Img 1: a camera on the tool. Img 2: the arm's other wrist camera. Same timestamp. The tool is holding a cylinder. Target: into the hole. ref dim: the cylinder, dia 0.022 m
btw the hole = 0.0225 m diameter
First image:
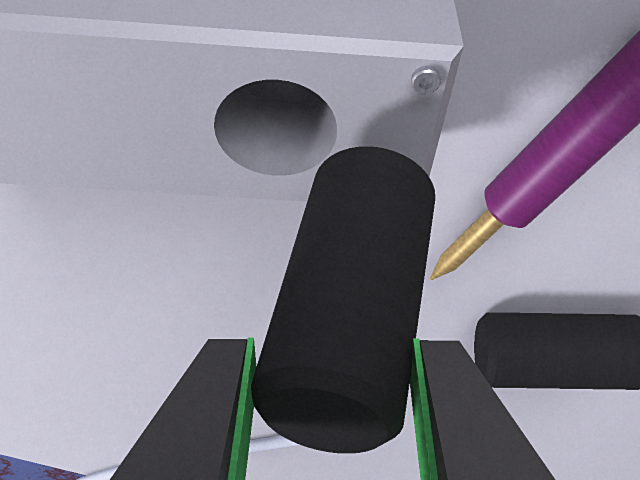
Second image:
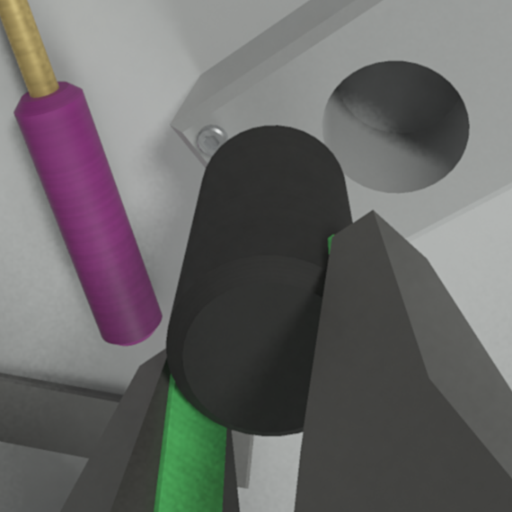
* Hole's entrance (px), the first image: x=275, y=130
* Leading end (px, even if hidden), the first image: x=375, y=186
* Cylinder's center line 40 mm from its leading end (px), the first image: x=333, y=375
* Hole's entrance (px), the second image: x=394, y=129
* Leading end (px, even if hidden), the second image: x=273, y=189
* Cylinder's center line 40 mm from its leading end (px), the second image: x=270, y=322
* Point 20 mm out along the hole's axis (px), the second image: x=388, y=191
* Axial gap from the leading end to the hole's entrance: 8 mm
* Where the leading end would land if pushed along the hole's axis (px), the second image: x=281, y=165
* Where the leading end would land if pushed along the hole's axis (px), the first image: x=373, y=155
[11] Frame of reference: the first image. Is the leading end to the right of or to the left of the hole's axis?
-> Right
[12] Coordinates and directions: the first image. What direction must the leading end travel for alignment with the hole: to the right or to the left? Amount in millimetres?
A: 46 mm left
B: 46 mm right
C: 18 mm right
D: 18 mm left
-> D
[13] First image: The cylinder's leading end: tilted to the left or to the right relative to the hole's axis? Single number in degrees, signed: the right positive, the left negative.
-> +11.1
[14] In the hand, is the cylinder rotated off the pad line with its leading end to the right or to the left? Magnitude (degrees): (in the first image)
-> Right, 10.8°
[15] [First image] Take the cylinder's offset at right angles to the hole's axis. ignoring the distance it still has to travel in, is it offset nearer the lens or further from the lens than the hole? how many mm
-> further from the lens, 6 mm
